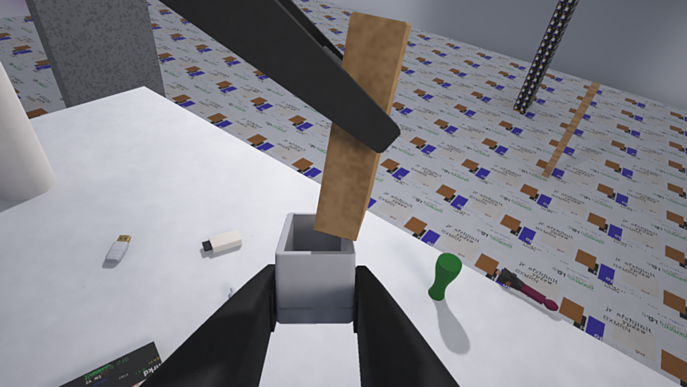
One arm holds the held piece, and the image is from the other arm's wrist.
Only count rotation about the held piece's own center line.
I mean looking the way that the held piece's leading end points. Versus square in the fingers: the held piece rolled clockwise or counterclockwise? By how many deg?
Clockwise, 13°
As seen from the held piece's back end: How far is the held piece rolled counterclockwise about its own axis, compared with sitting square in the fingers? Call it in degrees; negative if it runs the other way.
-13
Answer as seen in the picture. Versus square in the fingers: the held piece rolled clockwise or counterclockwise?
Clockwise
